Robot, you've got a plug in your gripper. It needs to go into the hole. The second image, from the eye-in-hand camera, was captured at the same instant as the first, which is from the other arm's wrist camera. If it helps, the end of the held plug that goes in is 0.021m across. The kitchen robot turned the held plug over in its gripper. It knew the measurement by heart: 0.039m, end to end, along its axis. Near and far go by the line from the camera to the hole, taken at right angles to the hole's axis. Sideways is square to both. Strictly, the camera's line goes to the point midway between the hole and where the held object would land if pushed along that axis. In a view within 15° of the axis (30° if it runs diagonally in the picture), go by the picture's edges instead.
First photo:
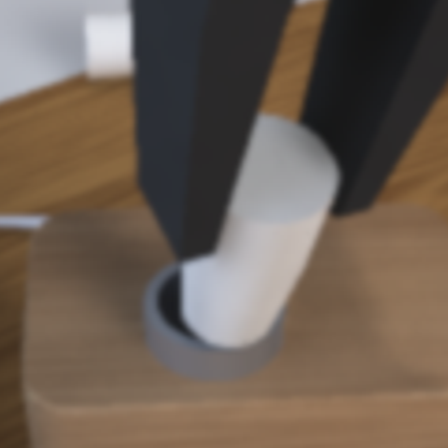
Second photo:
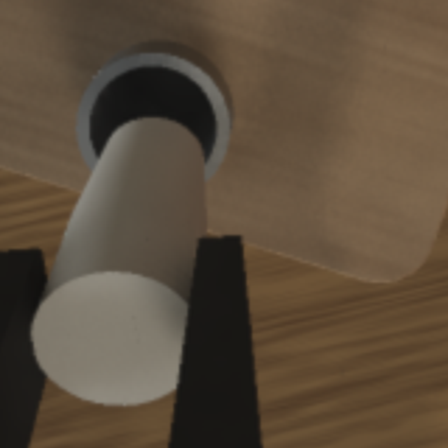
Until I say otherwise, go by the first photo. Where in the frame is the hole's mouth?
(215, 300)
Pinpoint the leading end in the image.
(228, 307)
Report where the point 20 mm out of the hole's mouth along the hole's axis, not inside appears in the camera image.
(218, 215)
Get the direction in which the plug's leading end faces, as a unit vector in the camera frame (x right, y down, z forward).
[-0.19, 0.53, 0.83]
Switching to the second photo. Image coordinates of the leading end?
(154, 160)
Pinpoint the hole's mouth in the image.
(153, 128)
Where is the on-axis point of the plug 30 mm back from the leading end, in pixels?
(126, 292)
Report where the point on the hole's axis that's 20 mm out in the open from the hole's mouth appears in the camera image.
(132, 175)
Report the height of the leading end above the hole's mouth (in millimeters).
2.2 mm
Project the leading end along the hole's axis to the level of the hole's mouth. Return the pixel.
(156, 155)
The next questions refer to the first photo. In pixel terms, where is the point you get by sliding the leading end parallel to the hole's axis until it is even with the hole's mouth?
(227, 316)
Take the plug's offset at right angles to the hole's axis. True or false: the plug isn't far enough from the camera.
True
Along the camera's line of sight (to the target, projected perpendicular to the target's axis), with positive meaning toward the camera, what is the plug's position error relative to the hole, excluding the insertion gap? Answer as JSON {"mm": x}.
{"mm": 4.1}
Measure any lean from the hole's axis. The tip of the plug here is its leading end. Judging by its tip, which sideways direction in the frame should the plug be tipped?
Right
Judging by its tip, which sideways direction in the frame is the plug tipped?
Left
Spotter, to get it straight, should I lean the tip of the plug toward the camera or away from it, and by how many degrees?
Toward the camera, 12°
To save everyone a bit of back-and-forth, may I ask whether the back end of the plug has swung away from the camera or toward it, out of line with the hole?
Toward
